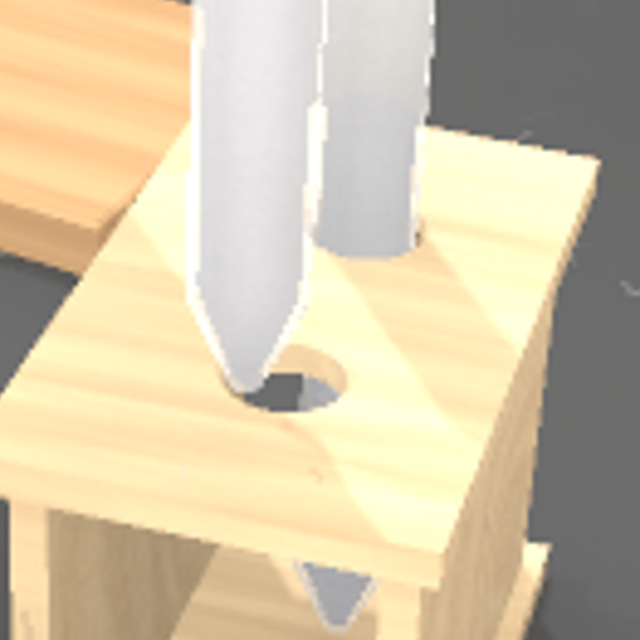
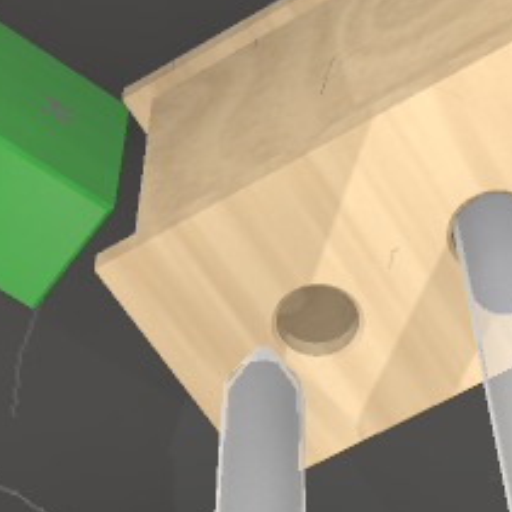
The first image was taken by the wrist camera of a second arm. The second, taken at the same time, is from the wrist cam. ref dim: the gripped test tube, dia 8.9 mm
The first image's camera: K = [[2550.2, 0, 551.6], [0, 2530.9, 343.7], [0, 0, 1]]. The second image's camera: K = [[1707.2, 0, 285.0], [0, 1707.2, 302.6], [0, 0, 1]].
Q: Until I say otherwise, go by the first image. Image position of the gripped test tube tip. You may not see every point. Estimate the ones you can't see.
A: [245, 384]

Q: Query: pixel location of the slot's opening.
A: [286, 371]

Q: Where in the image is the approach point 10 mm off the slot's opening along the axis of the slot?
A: [292, 264]

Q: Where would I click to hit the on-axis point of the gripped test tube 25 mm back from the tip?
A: [255, 96]

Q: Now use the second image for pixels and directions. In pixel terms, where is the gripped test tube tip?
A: [263, 353]

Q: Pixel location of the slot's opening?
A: [317, 324]

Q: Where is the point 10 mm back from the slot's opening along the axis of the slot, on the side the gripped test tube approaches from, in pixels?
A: [320, 373]

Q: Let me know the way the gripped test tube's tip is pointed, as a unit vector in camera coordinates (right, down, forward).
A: [0.00, -0.53, 0.85]

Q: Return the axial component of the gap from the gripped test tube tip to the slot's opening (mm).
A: 2.8 mm

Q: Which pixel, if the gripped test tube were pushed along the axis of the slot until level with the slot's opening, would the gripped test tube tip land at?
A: [263, 340]

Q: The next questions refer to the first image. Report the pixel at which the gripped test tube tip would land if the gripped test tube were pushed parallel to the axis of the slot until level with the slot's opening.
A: [244, 414]

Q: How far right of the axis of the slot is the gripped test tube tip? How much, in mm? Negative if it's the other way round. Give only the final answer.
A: -3.1

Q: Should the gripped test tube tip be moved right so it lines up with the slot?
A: Yes

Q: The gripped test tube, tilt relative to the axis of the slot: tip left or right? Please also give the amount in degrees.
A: 0°

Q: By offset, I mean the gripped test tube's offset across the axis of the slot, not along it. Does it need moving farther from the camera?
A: Yes.

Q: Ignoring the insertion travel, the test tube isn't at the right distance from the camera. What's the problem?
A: It's too close to the camera.

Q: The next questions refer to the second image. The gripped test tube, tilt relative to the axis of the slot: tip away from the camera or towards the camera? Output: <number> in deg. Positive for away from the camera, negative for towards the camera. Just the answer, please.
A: -1
